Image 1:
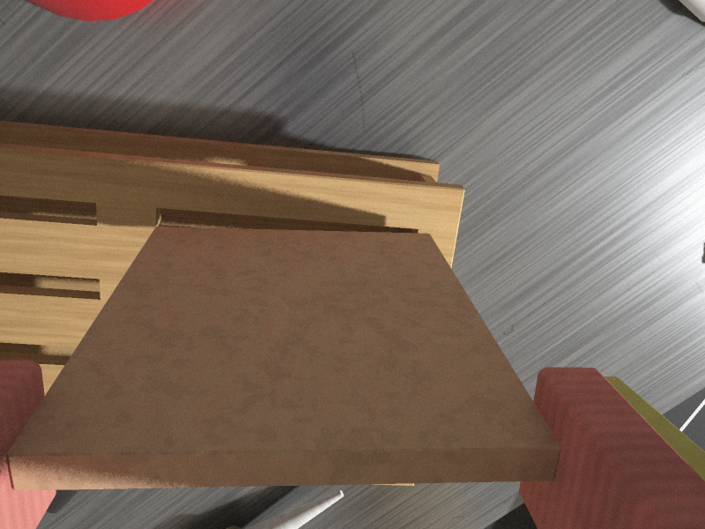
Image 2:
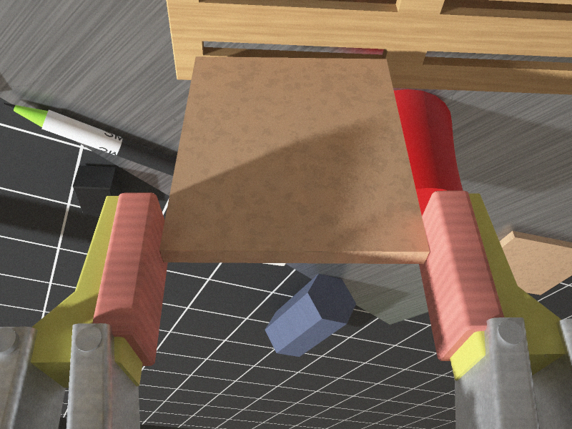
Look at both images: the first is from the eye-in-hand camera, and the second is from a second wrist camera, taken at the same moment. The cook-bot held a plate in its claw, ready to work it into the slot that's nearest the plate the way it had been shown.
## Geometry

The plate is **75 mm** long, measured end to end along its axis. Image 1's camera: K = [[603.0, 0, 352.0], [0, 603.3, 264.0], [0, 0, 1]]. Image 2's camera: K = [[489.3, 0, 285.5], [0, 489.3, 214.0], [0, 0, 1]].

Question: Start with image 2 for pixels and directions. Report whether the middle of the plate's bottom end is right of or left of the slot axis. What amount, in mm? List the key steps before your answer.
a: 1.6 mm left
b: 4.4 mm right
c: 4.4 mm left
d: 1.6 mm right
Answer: Leading end at (291, 64), slot at (295, 52)
Gap along the axis ≈ 6.8 mm
Pushed straight in, it lands at (290, 51)
Its miss has a component of 4.9 px left
Scale that way ≈ 3.0 px/mm
Offset = 4.9 / 3.0 = 1.6 mm
Answer: a

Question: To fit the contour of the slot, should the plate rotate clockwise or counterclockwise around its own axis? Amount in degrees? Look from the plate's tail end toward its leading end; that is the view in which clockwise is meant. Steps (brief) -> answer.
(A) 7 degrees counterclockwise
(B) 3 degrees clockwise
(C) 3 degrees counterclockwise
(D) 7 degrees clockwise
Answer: Across its leading end, its midline runs from (196, 62) to (385, 65)
Matched to the slot, that would run from (196, 58) to (384, 69)
So it's rolled about 3° counterclockwise
Answer: B

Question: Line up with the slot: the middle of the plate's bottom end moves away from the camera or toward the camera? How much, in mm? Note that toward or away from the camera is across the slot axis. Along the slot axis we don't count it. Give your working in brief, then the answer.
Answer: Image 2: leading end at (291, 64), slot at (295, 52)
Image 1: leading end at (295, 240), slot at (289, 229)
Let g be the gap along the axis, d the offset away from image 2's camera, and s the offset to the right in image 2
s ≈ -1.6 mm
In image 2 it looks 3.6 mm out along the axis: 0.58 g + 0.82 d + 0.01 s = 3.6
In image 1 it looks 2.2 mm out along the axis: 0.3 g - 0.94 d + 0.15 s = 2.2
Solving: g = 6.8 mm, d = -0.4 mm
Answer: away, 0.4 mm

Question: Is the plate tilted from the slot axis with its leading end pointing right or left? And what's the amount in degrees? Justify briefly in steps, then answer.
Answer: Leading end at (291, 64)
50 mm back along its center line: (293, 177)
If it were straight, that would be at (297, 181)
The difference has a component of 3.7 px left
At about 3.81 px/mm, that's 3.7 / 3.81 = 1.0 mm
Its tail end leans asin(1.0 / 50) = 1° that way, so its leading end points right
Answer: right, 1 degree

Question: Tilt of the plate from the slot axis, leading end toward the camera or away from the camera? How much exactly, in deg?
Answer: away, 2 degrees
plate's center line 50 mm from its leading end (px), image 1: (296, 354)
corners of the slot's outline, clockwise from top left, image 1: (155, 207), (418, 229), (415, 250), (156, 230)
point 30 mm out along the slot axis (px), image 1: (284, 276)
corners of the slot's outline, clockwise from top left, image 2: (201, 41), (388, 49), (384, 62), (202, 55)
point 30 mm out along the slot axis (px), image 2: (299, 113)
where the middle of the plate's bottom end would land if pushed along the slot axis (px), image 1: (296, 231)
